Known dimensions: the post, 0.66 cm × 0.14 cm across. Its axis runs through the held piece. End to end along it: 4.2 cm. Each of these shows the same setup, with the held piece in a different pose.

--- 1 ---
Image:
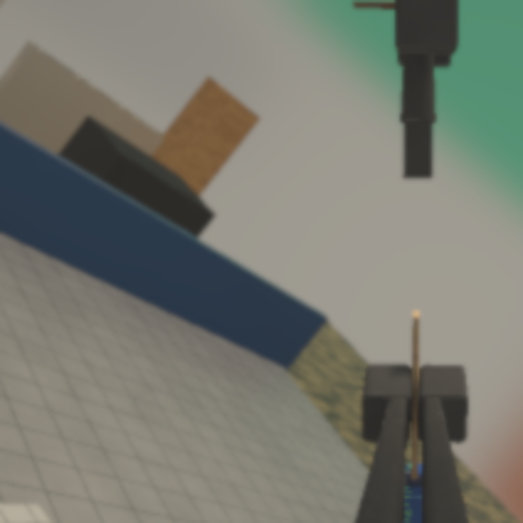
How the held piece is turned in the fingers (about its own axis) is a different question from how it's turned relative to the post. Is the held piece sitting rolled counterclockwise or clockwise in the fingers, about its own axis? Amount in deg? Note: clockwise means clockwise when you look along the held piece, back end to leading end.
0.0°

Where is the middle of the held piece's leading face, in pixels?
(417, 178)

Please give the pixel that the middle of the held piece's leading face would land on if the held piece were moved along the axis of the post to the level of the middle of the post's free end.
(416, 313)

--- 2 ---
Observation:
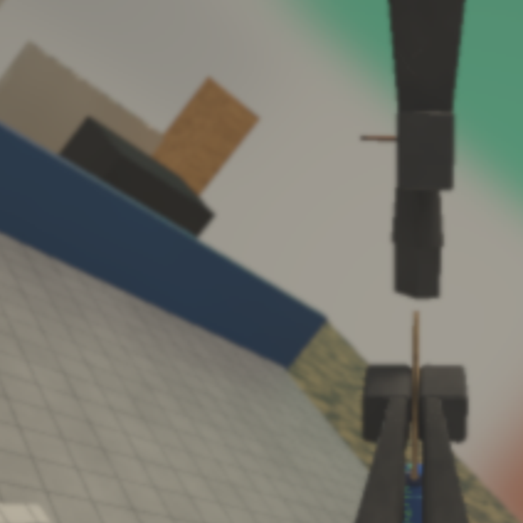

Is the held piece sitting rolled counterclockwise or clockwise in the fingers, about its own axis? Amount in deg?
29.4° counterclockwise

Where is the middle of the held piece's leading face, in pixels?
(416, 295)

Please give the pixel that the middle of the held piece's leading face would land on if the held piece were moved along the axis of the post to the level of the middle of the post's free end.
(416, 309)

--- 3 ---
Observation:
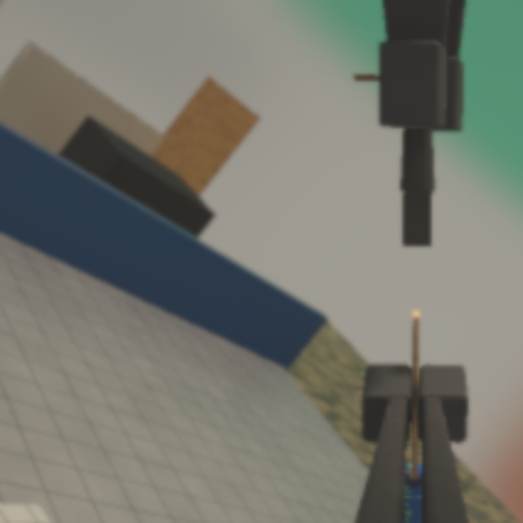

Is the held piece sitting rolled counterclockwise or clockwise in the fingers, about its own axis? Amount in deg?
12.2° counterclockwise

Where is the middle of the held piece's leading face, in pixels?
(417, 244)

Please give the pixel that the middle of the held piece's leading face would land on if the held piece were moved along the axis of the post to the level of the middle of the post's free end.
(416, 314)

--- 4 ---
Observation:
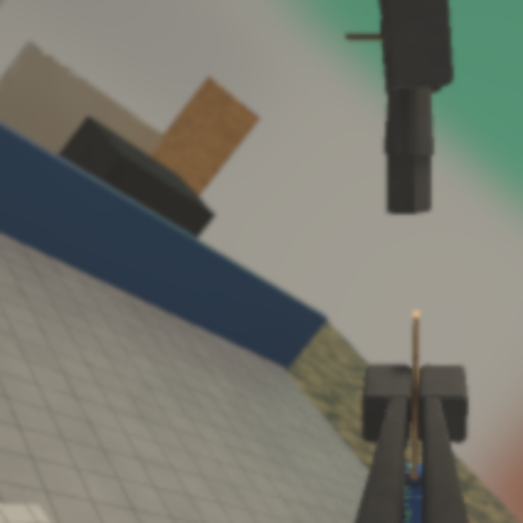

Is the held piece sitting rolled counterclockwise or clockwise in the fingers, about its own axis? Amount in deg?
21.6° clockwise

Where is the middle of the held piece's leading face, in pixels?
(409, 212)

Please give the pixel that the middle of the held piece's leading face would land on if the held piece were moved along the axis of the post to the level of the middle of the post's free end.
(408, 320)

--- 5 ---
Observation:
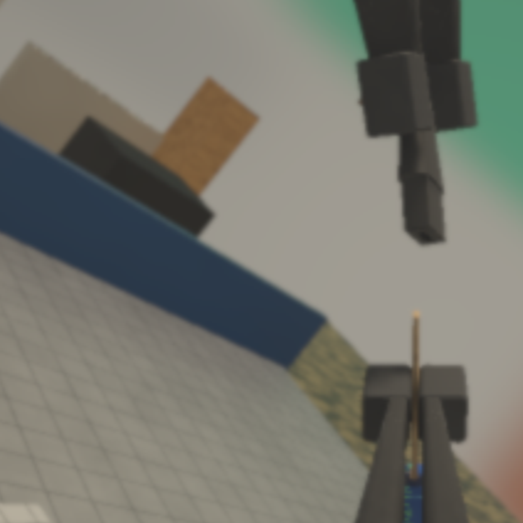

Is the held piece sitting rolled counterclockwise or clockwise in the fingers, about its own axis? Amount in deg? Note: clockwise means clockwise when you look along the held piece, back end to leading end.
9.5° counterclockwise

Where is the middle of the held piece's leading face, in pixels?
(425, 237)

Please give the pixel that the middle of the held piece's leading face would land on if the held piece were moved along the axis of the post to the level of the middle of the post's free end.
(424, 314)

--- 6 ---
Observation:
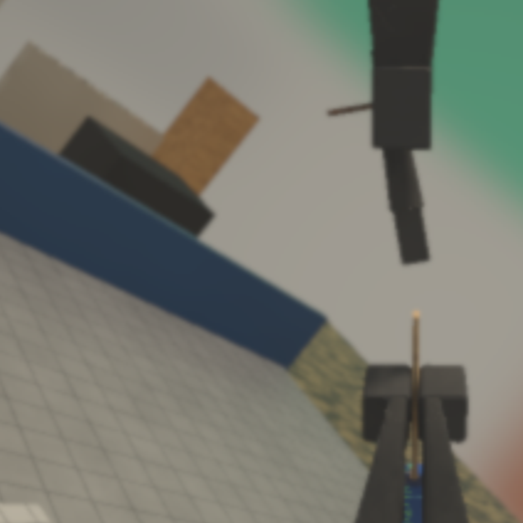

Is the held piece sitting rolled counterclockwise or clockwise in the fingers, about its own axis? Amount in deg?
0.3° counterclockwise

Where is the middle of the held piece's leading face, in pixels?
(416, 262)

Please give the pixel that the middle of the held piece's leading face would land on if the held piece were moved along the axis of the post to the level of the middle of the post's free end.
(416, 313)

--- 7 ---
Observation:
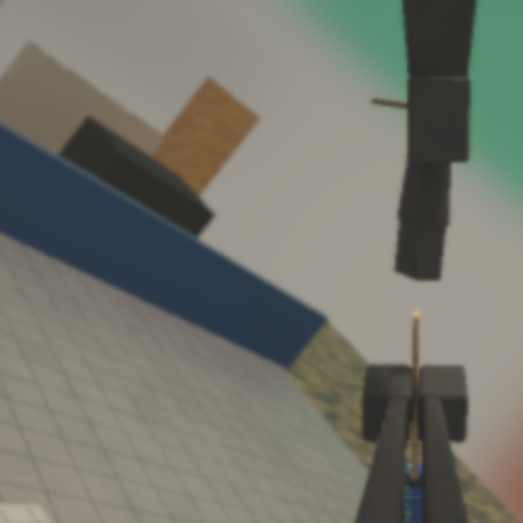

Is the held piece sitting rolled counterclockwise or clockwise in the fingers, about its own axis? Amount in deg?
23.5° counterclockwise

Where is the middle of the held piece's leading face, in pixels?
(416, 276)

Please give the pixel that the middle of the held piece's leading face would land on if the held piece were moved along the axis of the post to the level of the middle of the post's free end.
(416, 318)

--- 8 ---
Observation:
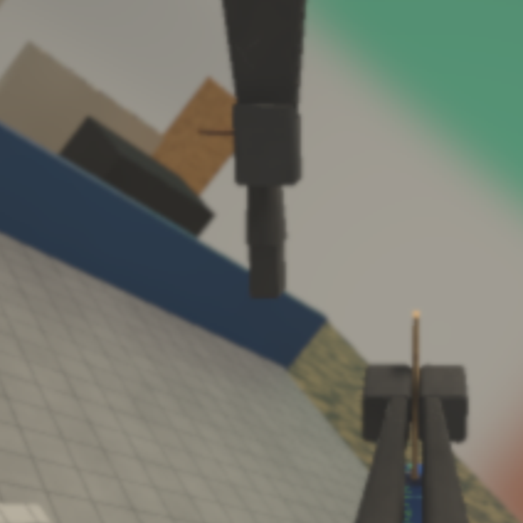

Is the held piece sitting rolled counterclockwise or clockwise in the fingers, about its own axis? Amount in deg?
5.3° clockwise

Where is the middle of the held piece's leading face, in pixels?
(268, 293)

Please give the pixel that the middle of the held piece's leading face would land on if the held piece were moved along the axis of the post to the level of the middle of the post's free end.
(269, 311)
